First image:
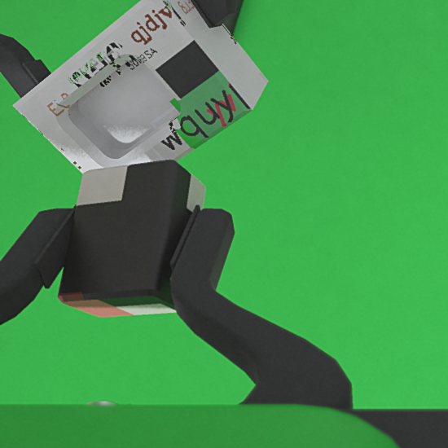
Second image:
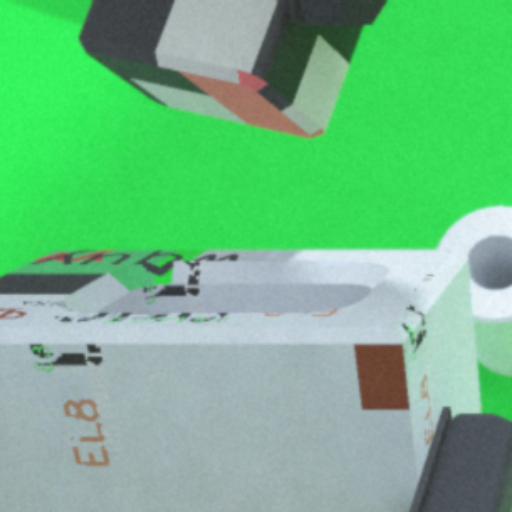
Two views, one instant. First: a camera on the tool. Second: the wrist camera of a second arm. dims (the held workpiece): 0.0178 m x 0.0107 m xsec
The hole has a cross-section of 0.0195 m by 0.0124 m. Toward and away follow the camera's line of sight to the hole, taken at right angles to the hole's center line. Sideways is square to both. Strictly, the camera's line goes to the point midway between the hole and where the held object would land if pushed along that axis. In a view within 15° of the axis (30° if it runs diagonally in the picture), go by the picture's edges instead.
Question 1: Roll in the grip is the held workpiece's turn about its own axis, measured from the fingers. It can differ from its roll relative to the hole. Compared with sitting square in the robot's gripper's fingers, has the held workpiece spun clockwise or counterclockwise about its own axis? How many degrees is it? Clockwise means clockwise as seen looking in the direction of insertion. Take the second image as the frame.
15 degrees counterclockwise

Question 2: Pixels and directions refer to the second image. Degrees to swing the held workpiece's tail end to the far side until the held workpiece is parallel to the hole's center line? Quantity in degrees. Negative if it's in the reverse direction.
-22

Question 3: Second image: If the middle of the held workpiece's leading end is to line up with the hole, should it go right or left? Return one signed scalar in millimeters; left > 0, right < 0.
-0.1

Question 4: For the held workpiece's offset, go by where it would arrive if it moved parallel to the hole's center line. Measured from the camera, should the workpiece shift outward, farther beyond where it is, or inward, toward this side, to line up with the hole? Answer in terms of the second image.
Inward

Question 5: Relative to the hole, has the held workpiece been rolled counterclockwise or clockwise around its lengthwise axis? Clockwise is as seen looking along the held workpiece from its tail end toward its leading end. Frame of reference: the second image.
clockwise

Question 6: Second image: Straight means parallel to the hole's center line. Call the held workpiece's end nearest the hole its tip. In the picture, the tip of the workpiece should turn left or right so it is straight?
right
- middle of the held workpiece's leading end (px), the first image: [146, 177]
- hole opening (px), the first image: [121, 115]
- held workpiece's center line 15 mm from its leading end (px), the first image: [132, 261]
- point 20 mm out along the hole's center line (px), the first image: [71, 165]
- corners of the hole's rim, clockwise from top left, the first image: [58, 115], [133, 57], [184, 114], [109, 167]
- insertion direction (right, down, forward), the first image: [0.03, -0.56, 0.83]
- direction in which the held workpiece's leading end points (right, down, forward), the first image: [0.01, -0.93, 0.36]
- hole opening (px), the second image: [231, 285]
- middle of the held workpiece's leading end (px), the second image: [200, 95]
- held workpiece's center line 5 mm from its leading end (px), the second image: [221, 38]
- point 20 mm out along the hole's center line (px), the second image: [187, 12]
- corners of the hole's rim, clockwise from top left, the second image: [69, 307], [138, 265], [376, 265], [334, 307]
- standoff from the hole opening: 13.1 mm
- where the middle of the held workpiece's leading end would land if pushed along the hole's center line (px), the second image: [226, 257]
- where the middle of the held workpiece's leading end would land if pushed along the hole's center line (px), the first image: [170, 143]

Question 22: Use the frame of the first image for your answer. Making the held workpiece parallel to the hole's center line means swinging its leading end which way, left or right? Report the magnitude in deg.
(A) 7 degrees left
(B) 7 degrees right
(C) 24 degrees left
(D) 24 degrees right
D

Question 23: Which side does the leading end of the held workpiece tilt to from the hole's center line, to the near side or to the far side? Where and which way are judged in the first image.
near side

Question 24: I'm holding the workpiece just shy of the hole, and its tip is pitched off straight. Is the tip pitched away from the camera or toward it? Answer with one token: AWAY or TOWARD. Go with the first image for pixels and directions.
TOWARD
